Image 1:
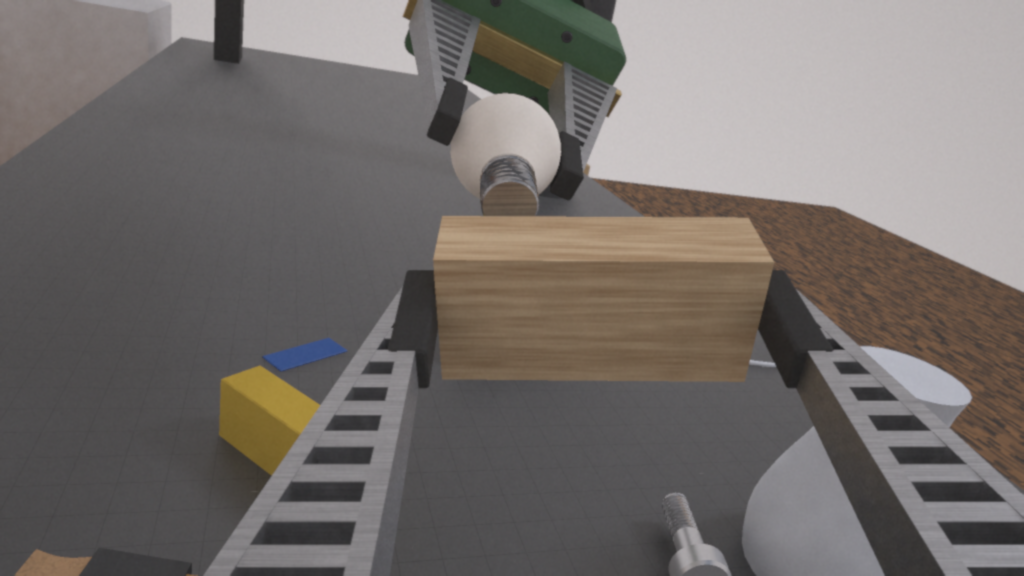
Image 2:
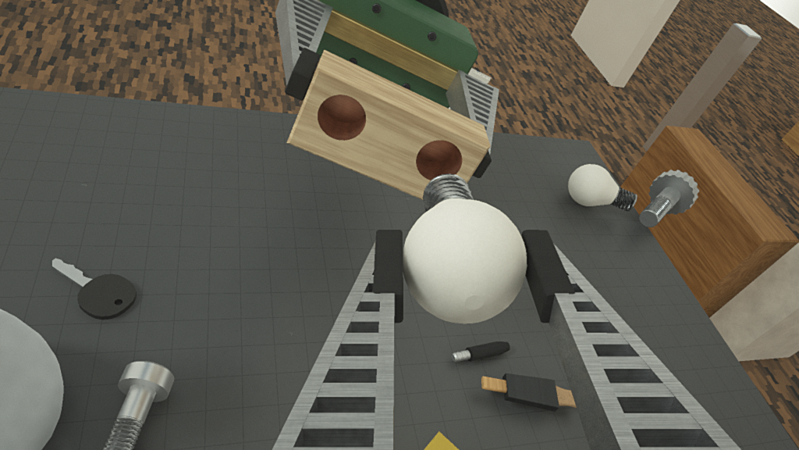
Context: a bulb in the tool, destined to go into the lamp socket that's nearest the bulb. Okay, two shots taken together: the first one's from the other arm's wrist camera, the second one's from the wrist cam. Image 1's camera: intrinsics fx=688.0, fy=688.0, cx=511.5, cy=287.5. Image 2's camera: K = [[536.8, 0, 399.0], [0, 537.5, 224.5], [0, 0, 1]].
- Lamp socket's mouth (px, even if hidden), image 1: (507, 265)
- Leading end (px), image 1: (509, 206)
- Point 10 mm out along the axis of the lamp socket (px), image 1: (508, 244)
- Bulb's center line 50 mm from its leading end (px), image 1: (504, 136)
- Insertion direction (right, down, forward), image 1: [-0.01, 0.55, -0.83]
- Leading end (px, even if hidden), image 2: (446, 193)
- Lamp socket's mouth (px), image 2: (439, 161)
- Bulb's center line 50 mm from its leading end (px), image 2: (470, 287)
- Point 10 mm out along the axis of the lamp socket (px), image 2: (440, 173)
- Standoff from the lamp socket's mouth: 28.2 mm
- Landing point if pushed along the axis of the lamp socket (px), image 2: (440, 157)
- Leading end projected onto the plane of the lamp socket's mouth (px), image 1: (508, 258)

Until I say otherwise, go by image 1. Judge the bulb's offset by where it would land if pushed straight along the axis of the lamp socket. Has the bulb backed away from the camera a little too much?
No

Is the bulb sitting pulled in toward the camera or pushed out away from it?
Pulled in toward the camera, 2.0 mm.

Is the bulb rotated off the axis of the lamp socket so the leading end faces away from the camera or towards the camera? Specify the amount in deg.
Away, 1°

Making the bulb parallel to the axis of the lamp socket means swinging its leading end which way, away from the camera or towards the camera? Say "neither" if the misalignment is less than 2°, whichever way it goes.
neither
